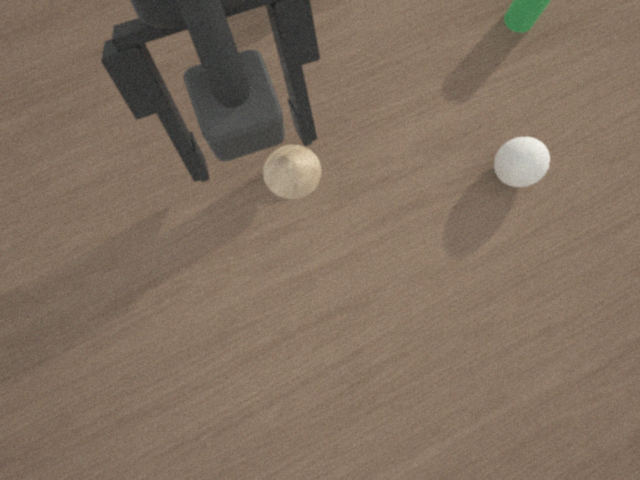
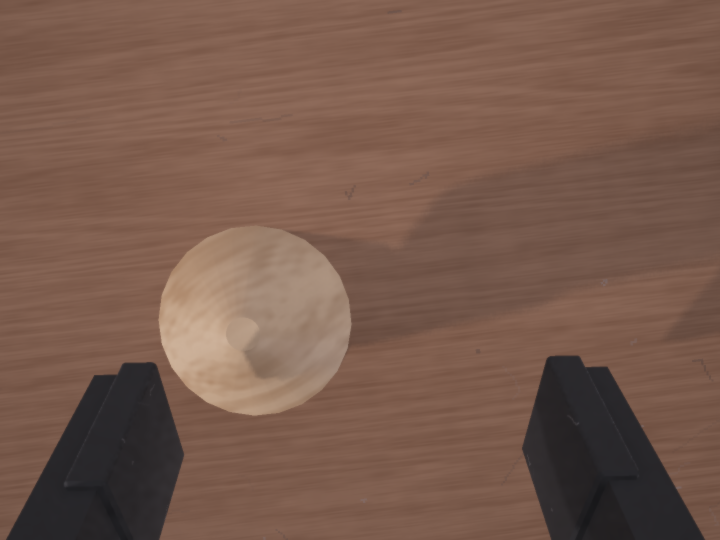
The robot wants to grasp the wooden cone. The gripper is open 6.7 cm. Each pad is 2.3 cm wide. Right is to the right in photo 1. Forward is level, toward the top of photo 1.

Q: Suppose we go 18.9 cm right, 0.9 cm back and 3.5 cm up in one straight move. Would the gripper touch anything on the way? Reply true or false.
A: false
